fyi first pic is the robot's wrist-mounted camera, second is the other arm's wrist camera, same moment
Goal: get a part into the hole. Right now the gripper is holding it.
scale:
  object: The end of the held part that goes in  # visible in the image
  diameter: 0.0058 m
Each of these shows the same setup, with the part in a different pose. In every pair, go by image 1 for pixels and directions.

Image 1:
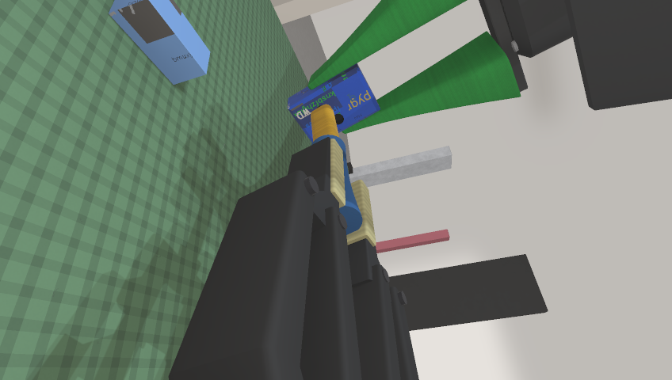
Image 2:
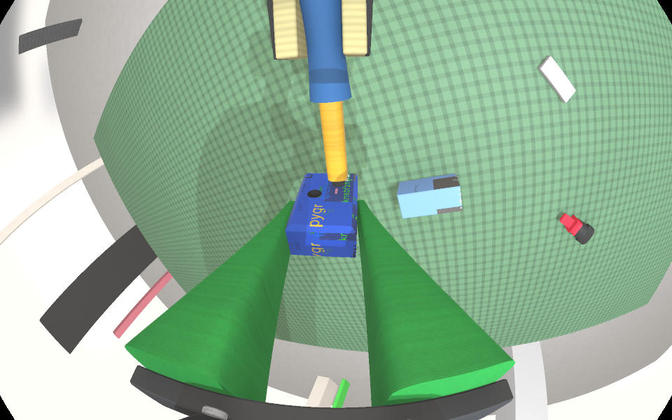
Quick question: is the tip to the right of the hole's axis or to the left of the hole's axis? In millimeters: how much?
8.2 mm left
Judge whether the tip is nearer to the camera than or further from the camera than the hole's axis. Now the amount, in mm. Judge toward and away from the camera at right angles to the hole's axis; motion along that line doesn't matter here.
8.3 mm nearer
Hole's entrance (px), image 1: (338,119)
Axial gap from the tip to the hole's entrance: 2.6 mm

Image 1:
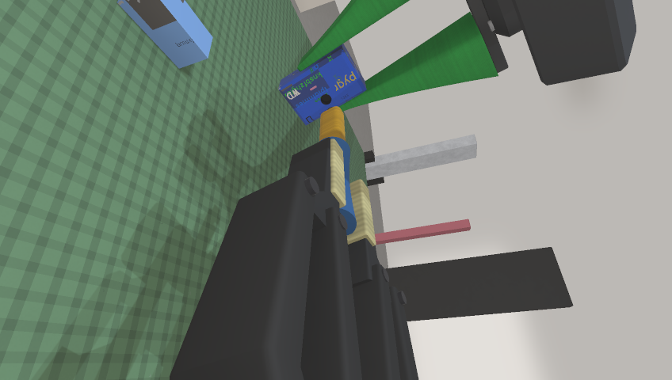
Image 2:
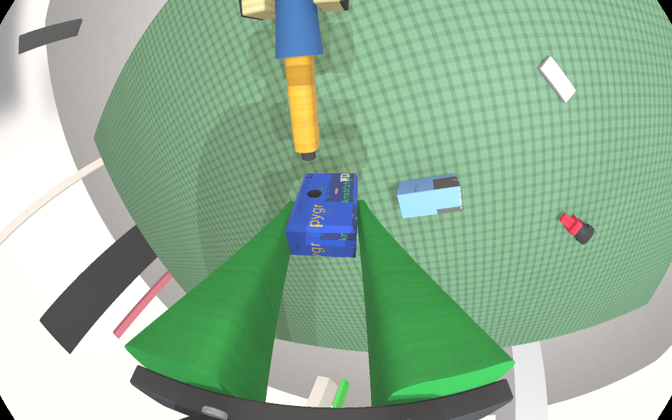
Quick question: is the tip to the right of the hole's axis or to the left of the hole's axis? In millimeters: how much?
3.4 mm right
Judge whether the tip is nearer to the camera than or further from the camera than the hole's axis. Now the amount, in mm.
2.3 mm nearer
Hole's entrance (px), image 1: (326,99)
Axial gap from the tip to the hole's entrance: 20.1 mm

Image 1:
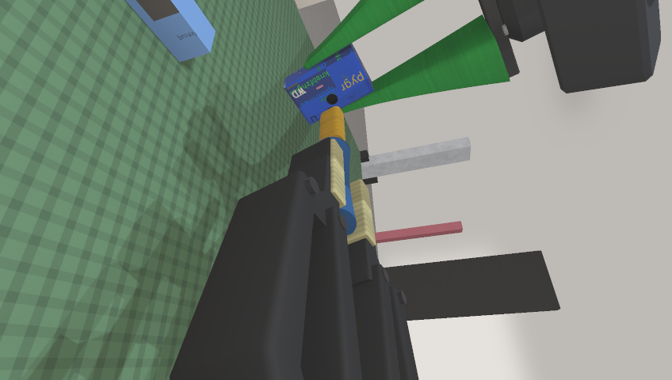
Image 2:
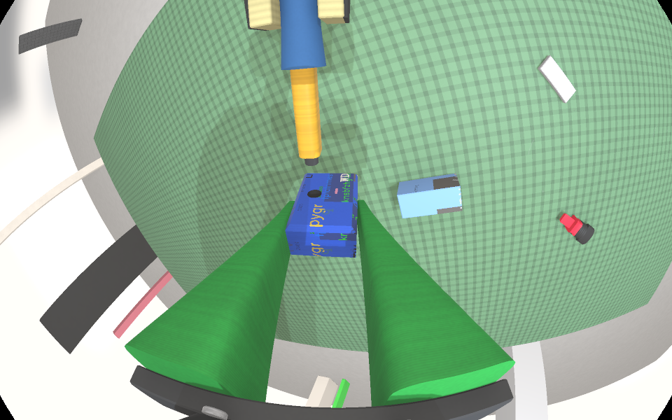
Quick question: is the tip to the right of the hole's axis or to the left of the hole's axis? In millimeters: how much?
0.1 mm left
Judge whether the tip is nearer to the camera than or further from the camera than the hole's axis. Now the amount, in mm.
0.2 mm nearer
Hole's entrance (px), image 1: (332,99)
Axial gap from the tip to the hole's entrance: 15.6 mm

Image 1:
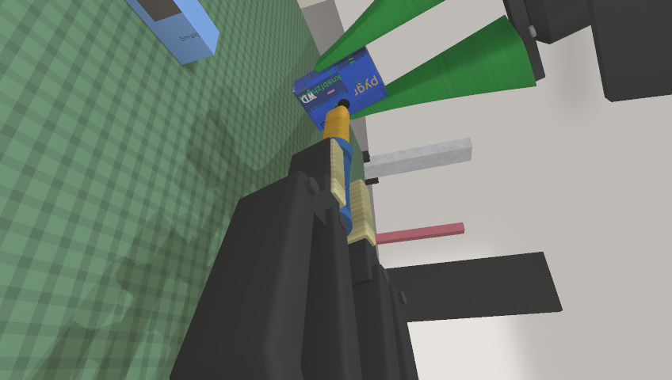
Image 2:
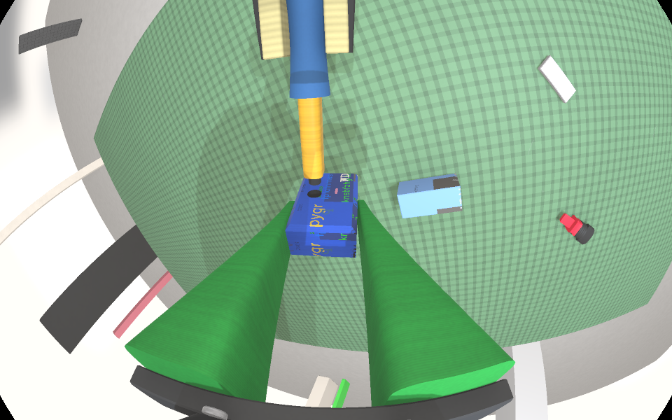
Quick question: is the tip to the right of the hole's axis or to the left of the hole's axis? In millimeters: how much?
3.2 mm left
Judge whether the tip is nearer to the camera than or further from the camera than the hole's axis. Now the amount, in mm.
1.6 mm further
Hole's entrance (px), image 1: (343,104)
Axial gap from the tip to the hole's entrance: 3.7 mm
